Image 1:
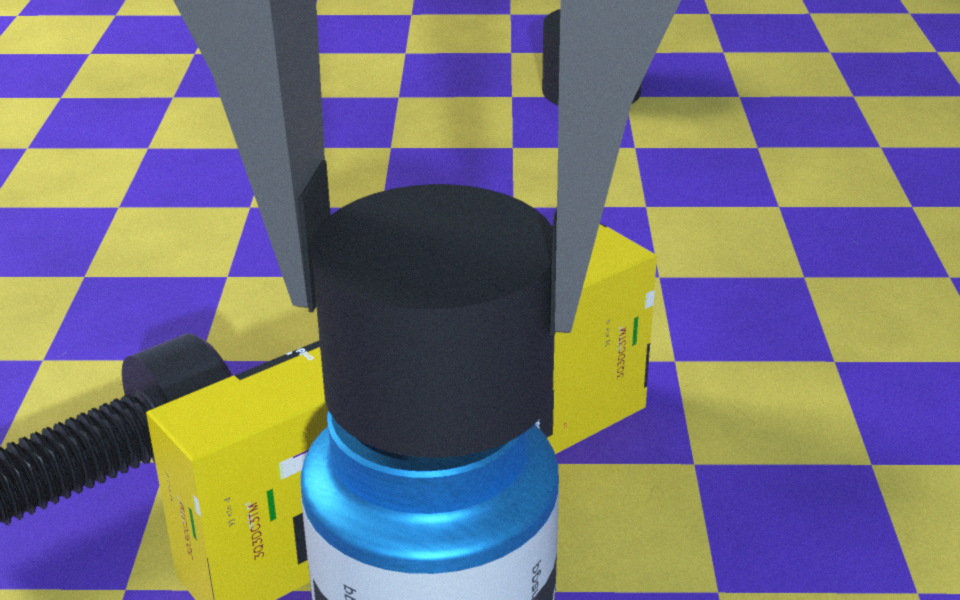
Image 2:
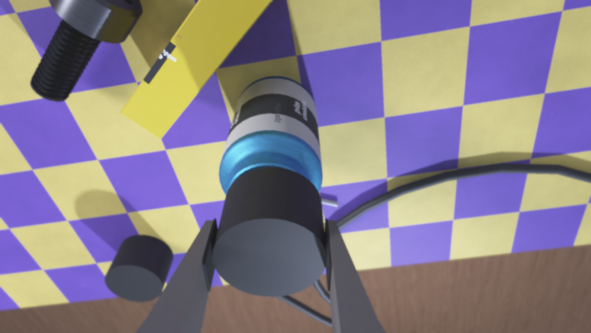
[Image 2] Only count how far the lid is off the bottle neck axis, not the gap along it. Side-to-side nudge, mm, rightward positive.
-2 mm
